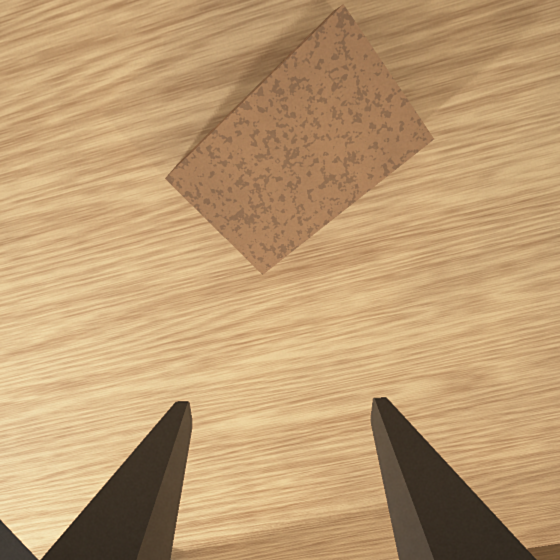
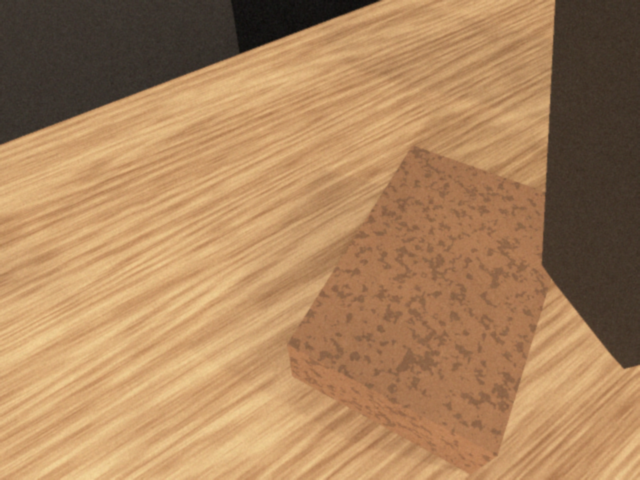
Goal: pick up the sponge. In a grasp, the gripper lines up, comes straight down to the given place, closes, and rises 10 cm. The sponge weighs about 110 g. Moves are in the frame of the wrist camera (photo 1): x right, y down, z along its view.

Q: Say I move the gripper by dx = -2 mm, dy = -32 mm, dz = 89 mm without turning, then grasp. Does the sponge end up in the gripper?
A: No.
